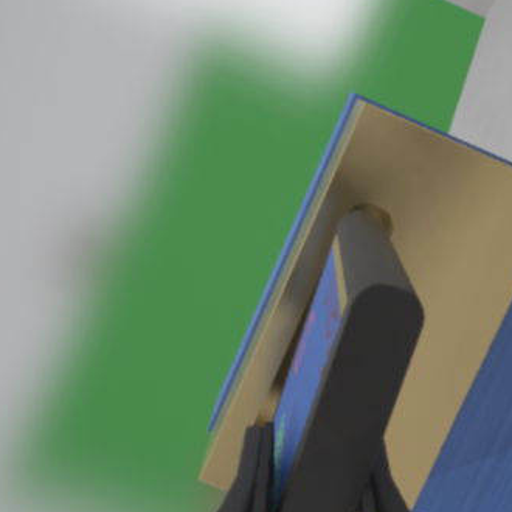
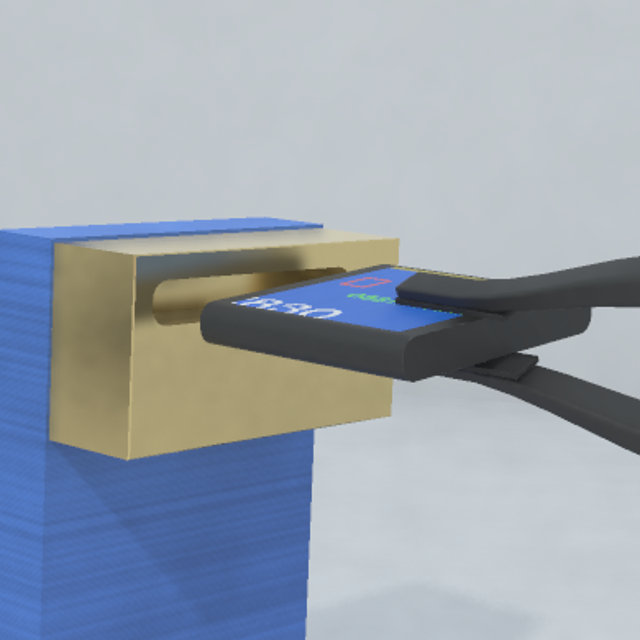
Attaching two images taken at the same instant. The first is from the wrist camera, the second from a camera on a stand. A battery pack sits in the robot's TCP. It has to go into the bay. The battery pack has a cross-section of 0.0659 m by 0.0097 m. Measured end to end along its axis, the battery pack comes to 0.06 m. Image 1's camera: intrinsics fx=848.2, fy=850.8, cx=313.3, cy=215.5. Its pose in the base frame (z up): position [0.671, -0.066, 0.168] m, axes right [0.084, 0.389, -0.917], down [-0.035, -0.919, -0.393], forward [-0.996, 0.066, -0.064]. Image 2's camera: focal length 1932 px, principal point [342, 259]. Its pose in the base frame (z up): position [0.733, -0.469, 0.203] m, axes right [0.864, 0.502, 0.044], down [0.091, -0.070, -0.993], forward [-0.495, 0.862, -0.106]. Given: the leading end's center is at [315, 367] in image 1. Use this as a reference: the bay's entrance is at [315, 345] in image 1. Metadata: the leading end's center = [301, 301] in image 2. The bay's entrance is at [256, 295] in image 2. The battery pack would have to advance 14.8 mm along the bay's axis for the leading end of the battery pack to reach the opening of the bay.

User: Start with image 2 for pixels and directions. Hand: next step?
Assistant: Turn the battery pack 5 degrees clockwise, as seen from its rear end. Then slide it straight in.
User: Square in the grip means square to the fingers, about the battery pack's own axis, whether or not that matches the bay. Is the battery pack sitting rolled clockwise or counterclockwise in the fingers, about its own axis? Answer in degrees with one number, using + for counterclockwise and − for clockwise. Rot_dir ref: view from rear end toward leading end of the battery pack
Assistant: -18
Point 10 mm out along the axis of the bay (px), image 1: [315, 360]
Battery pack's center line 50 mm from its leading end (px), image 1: [315, 484]
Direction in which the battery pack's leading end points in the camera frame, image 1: [0.00, -0.16, 0.99]
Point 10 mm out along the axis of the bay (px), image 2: [286, 300]
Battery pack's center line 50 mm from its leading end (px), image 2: [467, 329]
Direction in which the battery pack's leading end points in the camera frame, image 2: [-0.74, -0.10, 0.67]
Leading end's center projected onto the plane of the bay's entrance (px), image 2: [256, 294]
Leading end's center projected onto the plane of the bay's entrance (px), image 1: [314, 344]
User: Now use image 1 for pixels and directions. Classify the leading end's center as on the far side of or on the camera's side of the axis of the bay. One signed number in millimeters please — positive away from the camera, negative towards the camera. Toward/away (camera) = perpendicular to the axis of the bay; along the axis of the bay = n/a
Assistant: 0
